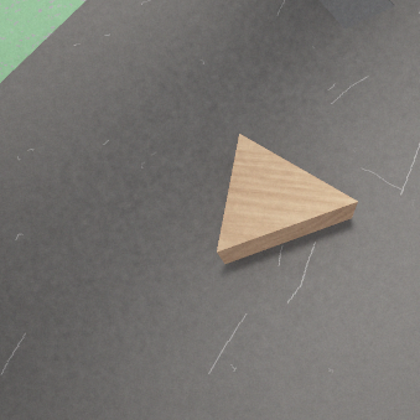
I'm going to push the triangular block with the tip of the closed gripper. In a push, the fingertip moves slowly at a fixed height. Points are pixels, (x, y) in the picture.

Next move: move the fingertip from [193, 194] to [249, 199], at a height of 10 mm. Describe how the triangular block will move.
It slides along with almost no turn.
